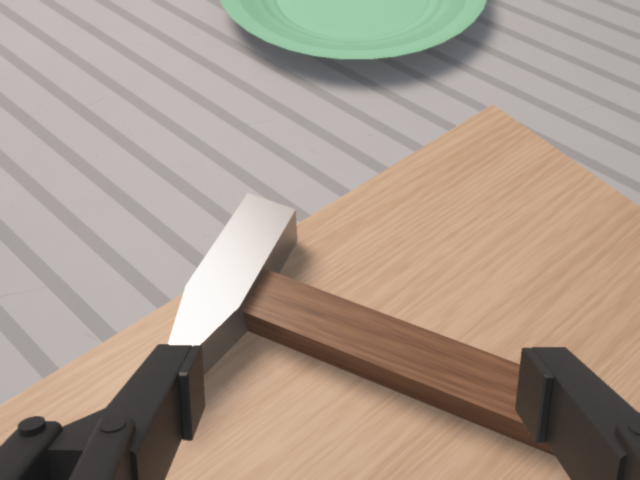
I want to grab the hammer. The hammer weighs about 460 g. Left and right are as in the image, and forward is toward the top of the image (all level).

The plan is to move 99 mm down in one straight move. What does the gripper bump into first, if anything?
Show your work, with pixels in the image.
Path of the gripper's tip: [360, 377] to [346, 465]
Height above the table: 93 mm to -5 mm
After 87 mm, a finger hits the table at [215, 476].
Answer: The table

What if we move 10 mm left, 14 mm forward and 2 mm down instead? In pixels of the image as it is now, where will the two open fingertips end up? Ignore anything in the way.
[175, 328] and [468, 331]
